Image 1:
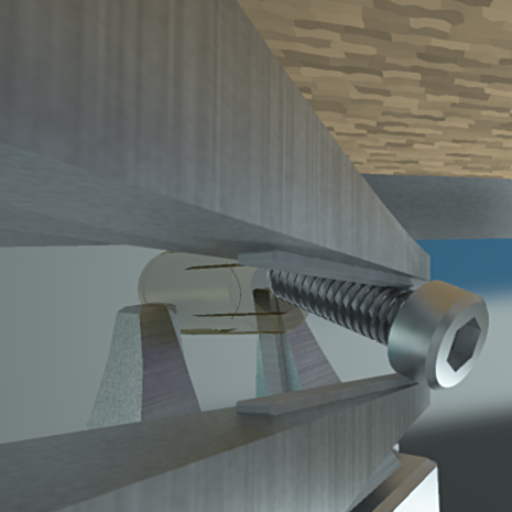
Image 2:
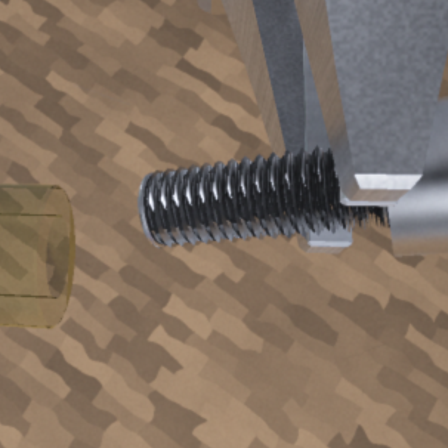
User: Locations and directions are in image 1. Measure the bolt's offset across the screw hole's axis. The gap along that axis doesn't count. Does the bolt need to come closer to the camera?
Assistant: No.

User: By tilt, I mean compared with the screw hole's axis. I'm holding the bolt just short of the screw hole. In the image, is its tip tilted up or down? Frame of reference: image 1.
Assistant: Up

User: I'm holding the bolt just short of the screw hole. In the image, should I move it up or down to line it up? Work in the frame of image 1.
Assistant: down

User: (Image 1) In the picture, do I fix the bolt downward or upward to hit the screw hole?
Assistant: Fix it downward in the picture.

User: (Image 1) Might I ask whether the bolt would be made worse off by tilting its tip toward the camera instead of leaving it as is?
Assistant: No

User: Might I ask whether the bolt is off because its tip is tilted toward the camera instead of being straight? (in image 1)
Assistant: No

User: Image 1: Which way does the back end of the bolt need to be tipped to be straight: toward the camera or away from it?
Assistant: The back end needs to be tipped away from the camera.
